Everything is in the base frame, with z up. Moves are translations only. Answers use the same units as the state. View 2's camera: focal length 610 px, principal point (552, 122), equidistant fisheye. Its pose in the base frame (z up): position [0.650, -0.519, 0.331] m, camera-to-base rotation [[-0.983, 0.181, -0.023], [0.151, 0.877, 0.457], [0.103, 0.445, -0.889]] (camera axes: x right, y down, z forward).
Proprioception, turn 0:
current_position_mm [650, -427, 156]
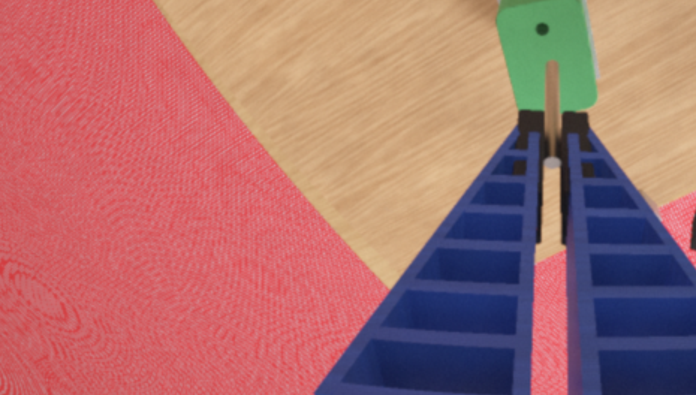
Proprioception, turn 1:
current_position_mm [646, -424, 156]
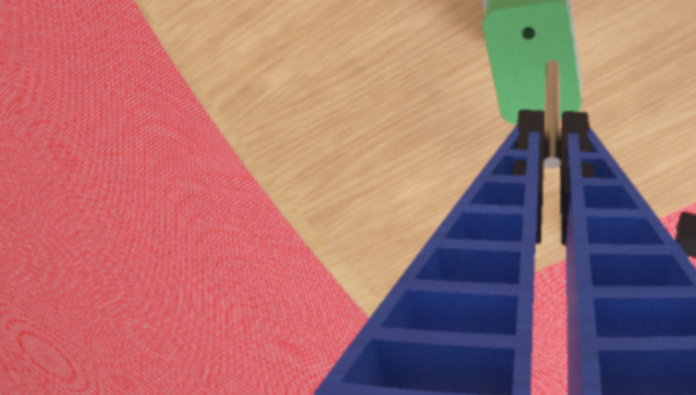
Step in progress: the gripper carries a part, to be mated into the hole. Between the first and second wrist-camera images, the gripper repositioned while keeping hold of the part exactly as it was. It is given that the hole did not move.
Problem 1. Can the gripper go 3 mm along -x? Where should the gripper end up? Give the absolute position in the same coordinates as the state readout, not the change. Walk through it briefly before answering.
Now at [646, -424, 156]
Move by [-3, 0, 0]
x: 646 - 3 = 643
y: -424 + 0 = -424
z: 156 + 0 = 156
=> [643, -424, 156]
